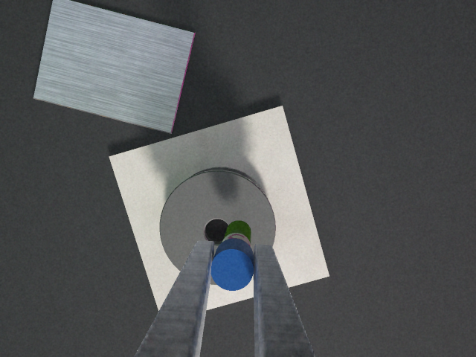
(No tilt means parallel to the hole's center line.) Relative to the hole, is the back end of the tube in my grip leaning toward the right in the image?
No
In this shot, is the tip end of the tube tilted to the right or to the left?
It's tilted to the right.
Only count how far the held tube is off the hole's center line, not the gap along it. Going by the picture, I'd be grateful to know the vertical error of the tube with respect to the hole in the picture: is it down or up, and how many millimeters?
Up, 2 mm
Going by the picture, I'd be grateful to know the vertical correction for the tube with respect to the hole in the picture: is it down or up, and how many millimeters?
Down, 2 mm
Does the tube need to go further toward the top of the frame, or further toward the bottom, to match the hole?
Further toward the bottom
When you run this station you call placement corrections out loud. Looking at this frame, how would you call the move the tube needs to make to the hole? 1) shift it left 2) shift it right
1
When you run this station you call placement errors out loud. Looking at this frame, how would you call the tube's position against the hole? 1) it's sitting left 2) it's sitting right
2
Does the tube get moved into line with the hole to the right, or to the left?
left
